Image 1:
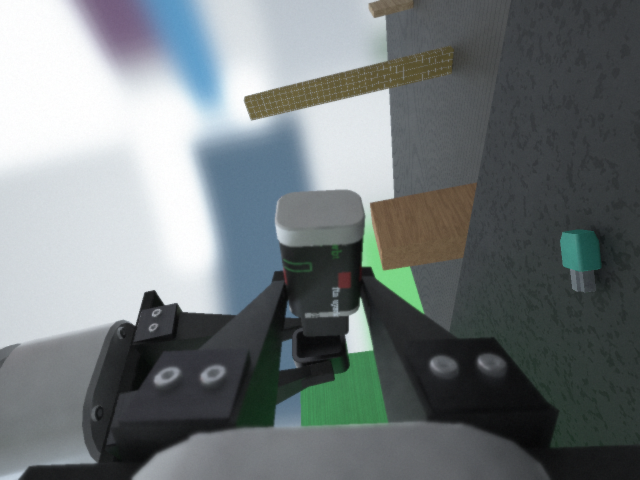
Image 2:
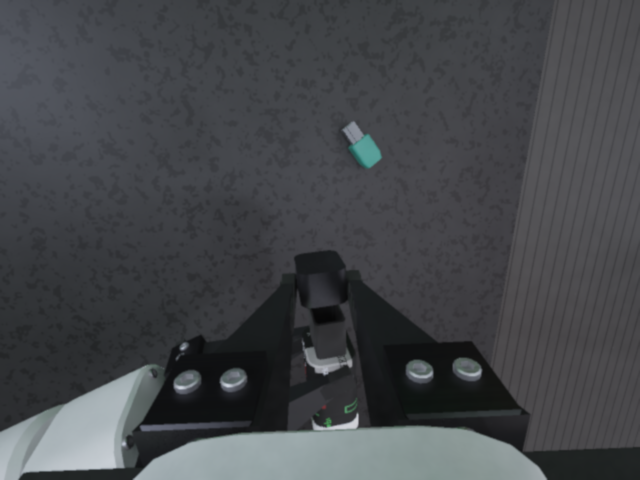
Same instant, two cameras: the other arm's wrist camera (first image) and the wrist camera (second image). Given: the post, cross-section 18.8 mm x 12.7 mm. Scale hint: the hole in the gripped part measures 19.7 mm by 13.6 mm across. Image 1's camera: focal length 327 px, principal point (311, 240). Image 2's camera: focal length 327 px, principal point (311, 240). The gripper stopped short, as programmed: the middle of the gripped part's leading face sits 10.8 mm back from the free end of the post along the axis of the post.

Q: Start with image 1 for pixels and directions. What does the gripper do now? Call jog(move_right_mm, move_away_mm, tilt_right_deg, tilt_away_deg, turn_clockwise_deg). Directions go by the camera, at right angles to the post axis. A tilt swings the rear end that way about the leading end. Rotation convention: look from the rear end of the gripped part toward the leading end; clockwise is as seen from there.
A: jog(3.6, 1.7, -7, 0, -3)

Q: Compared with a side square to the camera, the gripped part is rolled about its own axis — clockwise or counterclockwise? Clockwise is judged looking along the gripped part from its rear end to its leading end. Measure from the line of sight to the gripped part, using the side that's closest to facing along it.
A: counterclockwise

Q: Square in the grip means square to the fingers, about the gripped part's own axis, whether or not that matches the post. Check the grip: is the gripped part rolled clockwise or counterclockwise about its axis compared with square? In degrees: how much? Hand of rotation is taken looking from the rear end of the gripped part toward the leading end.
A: counterclockwise, 7.2 degrees
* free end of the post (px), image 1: (325, 322)
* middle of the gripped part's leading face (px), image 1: (318, 341)
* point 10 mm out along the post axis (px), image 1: (326, 336)
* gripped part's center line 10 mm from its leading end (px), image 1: (322, 354)
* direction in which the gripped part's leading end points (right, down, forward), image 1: [-0.18, -0.76, -0.62]
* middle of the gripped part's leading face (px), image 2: (321, 292)
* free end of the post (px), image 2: (325, 310)
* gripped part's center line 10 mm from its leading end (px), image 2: (319, 268)
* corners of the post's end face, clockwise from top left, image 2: (306, 300), (335, 295), (346, 321), (314, 326)
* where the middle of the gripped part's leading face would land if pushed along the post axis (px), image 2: (323, 315)
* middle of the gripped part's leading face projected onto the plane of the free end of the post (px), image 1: (317, 326)

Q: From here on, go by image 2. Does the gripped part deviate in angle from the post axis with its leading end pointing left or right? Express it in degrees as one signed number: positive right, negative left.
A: 1.5
